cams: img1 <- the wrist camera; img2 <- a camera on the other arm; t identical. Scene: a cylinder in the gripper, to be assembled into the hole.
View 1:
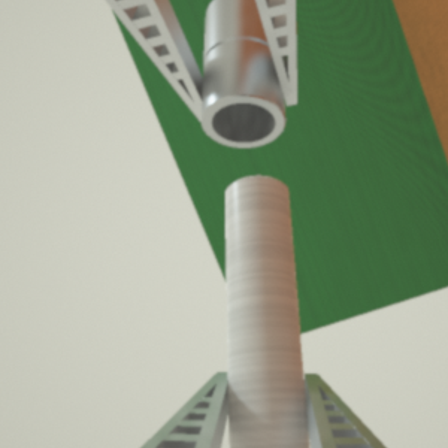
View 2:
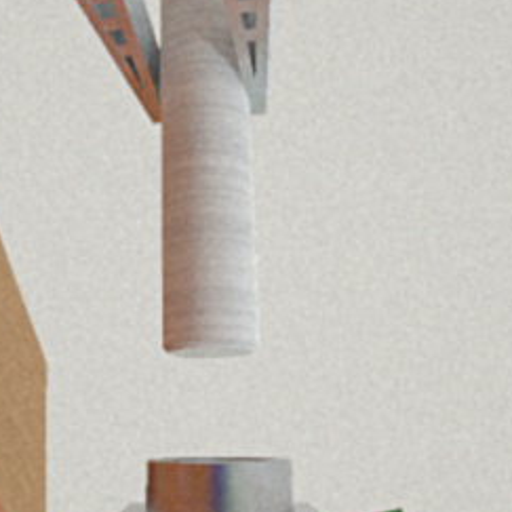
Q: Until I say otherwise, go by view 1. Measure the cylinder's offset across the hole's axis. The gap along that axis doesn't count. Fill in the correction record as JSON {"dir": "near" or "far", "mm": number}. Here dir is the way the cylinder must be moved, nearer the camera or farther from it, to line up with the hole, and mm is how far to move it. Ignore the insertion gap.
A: {"dir": "near", "mm": 6.9}

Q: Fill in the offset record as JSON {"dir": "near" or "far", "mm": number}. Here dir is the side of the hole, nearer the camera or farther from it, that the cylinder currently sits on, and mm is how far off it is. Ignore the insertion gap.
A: {"dir": "far", "mm": 6.9}

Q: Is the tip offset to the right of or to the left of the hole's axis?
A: right

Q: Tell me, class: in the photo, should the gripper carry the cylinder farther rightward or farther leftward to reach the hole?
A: It should carry it farther leftward.
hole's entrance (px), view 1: (243, 124)
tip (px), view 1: (256, 190)
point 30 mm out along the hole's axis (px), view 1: (244, 205)
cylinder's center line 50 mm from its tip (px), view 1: (264, 349)
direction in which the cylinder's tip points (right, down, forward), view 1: [-0.06, -0.90, 0.44]
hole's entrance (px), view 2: (219, 458)
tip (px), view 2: (210, 353)
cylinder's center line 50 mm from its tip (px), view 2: (205, 132)
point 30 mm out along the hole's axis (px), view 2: (219, 303)
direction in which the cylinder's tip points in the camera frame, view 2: [0.03, 0.97, -0.23]
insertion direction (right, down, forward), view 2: [0.00, 0.97, -0.23]
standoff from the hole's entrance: 21.0 mm
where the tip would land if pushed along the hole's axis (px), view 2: (210, 457)
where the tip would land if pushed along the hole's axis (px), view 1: (255, 136)

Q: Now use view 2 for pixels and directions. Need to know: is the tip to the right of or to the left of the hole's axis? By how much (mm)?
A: left, 1.7 mm

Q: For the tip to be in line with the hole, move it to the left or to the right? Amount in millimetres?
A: right, 1.7 mm
